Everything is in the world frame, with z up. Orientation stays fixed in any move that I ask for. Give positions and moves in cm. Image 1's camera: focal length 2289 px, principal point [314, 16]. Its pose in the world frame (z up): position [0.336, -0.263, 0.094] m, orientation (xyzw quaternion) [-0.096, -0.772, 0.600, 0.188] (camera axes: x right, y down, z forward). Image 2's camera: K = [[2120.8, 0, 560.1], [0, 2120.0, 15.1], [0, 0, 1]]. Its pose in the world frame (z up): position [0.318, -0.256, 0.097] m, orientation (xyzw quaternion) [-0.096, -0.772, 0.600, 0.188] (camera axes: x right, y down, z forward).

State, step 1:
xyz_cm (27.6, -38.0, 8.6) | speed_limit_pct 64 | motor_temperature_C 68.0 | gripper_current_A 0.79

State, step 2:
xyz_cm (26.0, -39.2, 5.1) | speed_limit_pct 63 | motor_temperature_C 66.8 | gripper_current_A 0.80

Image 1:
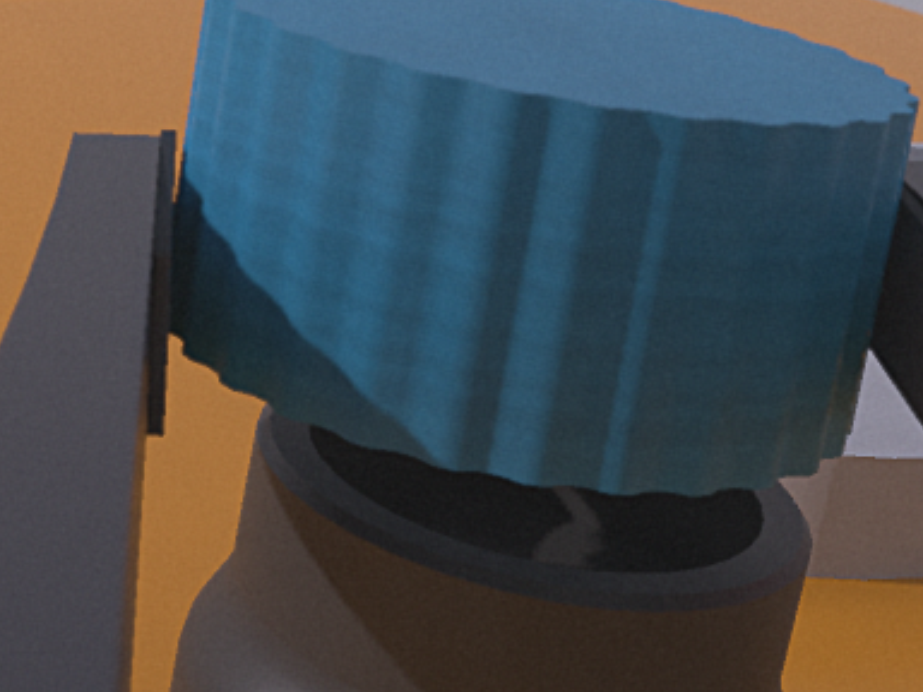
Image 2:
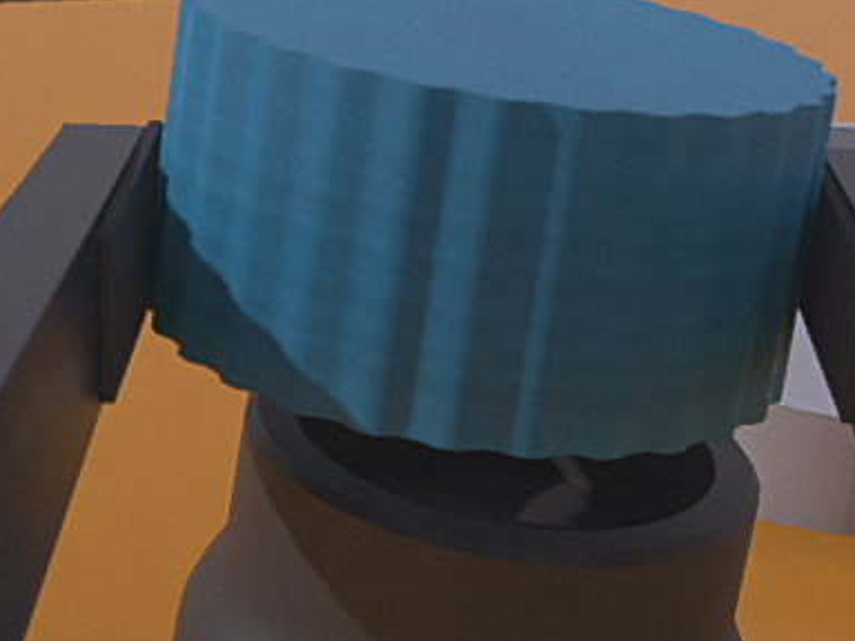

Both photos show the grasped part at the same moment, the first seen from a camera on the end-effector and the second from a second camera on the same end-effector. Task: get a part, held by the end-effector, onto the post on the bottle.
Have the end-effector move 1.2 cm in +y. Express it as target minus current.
(0.0, 1.2, 0.0)

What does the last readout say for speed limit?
63%

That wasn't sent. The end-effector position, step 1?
(27.6, -38.0, 8.6)

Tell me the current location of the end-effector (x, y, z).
(26.0, -39.2, 5.1)

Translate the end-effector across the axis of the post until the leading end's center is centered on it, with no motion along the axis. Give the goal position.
(25.5, -39.4, 5.1)
